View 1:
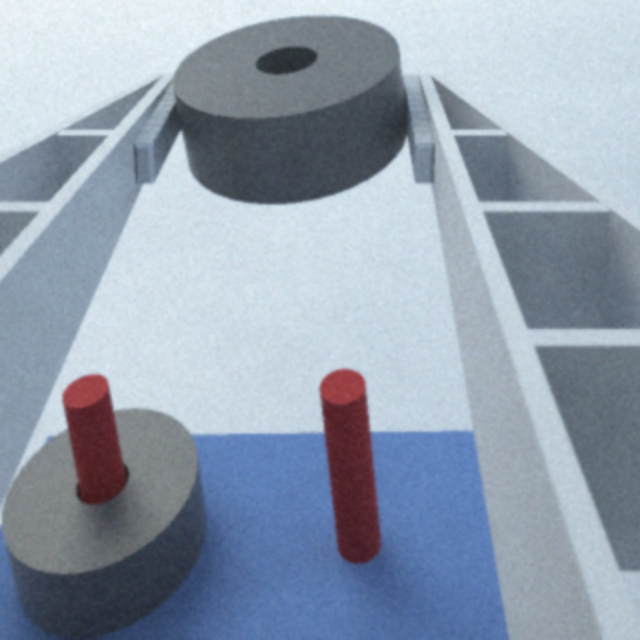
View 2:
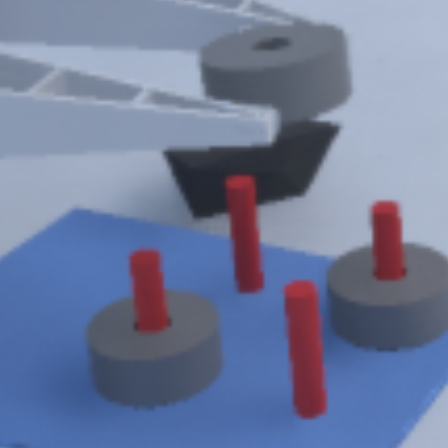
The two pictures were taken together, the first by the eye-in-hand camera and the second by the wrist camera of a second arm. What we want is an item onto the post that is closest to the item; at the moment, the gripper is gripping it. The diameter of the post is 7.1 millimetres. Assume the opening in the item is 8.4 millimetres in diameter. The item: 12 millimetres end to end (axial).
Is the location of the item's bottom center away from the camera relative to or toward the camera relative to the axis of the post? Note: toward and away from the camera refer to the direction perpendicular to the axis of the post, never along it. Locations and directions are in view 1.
Toward
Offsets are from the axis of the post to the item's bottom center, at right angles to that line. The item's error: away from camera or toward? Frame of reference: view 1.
Toward the camera.
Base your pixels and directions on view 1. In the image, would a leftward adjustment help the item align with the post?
No
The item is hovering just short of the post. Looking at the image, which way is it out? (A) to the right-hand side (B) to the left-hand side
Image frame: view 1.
B
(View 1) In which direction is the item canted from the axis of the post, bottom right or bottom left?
Right
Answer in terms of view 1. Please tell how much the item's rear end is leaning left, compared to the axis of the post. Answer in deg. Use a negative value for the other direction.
+2
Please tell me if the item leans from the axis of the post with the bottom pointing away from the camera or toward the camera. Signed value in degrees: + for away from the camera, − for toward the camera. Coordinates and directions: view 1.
+4
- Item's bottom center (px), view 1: (298, 139)
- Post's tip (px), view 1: (342, 385)
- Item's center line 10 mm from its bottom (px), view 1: (288, 73)
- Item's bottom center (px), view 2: (280, 100)
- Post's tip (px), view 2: (300, 288)
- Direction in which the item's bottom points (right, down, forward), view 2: [0.13, 0.96, 0.23]
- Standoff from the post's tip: 42 mm
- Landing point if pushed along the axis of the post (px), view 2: (296, 282)
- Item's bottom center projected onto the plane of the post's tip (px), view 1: (327, 396)
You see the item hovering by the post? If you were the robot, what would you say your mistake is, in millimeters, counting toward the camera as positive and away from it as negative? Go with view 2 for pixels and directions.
-3 mm
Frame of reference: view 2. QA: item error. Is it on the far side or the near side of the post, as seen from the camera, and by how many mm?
Far side, 3 mm
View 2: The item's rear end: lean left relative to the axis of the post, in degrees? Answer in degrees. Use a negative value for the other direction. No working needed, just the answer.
+3
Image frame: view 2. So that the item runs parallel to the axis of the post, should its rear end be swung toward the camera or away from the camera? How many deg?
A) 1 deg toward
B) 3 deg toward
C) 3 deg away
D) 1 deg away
B
